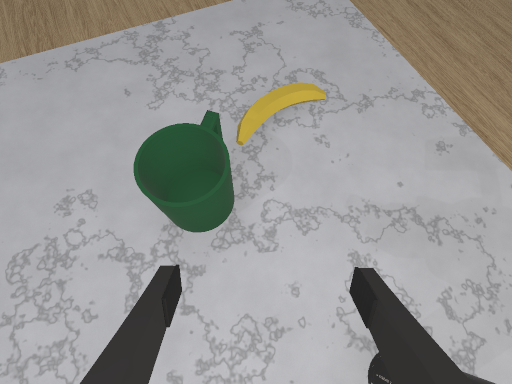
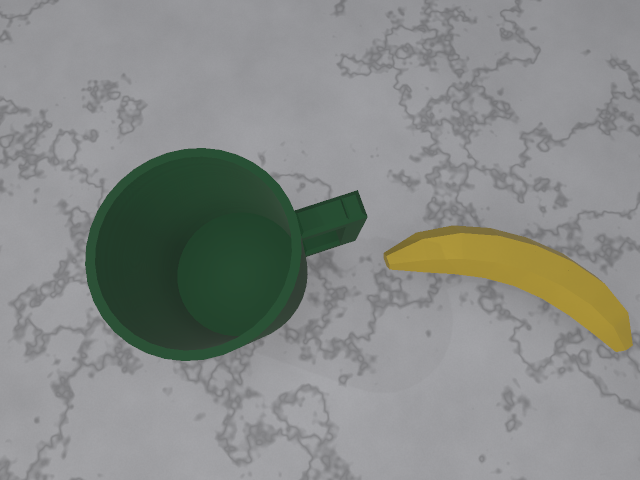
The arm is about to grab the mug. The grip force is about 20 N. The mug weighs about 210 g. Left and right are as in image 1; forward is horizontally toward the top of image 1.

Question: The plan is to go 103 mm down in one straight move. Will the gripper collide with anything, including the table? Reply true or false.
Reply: false
